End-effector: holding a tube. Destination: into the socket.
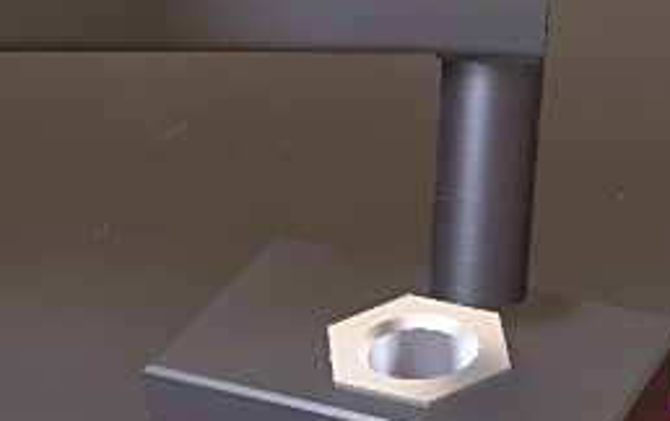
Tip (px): (476, 295)
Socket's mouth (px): (418, 346)
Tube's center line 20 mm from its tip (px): (483, 196)
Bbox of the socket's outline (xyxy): [367, 319, 468, 374]
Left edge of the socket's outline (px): (367, 348)
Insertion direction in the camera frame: [0.01, 0.78, 0.63]
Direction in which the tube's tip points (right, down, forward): [-0.07, 0.94, 0.34]
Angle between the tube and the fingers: 90.0 degrees
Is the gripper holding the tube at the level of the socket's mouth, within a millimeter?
No
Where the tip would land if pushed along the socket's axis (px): (477, 339)
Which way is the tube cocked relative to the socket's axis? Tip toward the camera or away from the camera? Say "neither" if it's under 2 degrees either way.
Toward
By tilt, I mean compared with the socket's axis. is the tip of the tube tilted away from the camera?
no
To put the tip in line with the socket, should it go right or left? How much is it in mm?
12.3 mm left
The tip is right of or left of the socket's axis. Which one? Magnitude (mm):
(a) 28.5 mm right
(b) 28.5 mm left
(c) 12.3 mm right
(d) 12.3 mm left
c
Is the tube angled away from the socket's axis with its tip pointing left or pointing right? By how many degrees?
5.6 degrees left
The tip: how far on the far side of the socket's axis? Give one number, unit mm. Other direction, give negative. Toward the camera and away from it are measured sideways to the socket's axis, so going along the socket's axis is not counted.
1.9
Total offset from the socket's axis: 12.5 mm
